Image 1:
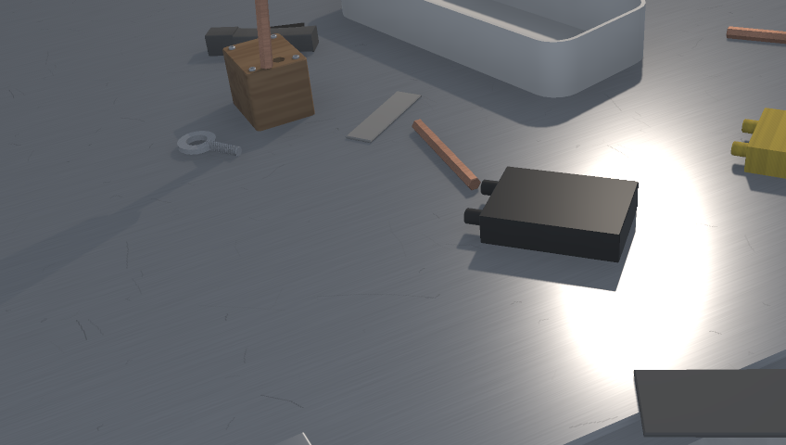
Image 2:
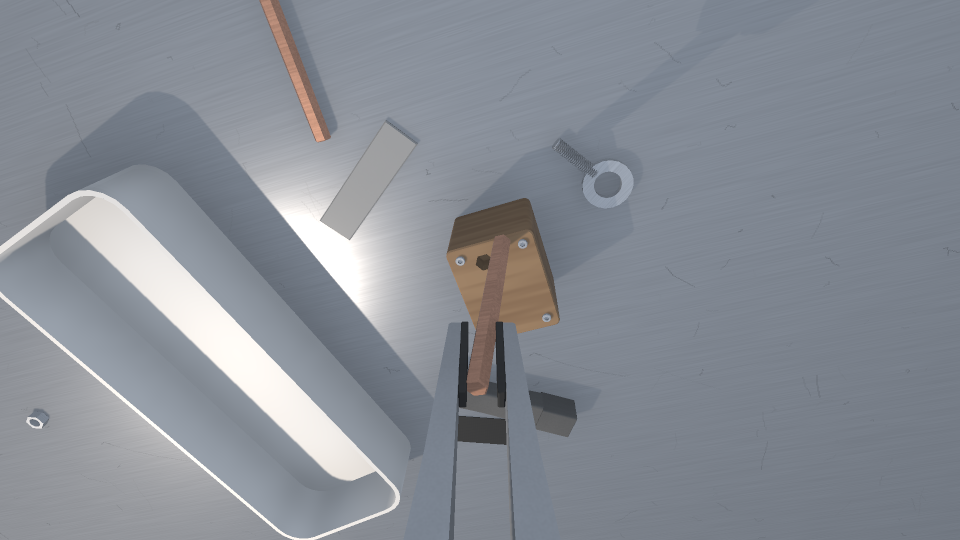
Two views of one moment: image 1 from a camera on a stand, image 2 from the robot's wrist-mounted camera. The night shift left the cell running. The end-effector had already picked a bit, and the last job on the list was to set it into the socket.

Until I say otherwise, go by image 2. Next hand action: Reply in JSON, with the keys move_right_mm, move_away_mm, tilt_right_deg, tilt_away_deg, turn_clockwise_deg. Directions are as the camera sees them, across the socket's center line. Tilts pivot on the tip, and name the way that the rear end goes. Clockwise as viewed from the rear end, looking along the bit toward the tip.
{"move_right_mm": -6.7, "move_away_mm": 10.9, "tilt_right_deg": 4, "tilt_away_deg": -9, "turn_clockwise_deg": -1}
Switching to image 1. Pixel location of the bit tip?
[266, 67]
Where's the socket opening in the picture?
[278, 59]
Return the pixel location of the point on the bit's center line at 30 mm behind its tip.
[262, 16]
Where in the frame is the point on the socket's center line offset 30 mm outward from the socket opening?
[270, 12]
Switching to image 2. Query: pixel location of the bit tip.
[501, 241]
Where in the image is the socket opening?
[484, 262]
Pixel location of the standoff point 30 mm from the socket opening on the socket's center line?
[481, 299]
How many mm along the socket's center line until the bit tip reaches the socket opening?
0.7 mm
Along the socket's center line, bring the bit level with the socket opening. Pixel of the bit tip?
[501, 240]
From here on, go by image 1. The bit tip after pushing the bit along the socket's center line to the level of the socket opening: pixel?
[267, 68]
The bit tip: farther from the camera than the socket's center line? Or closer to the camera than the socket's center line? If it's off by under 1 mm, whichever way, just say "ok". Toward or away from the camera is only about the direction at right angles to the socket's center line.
Closer
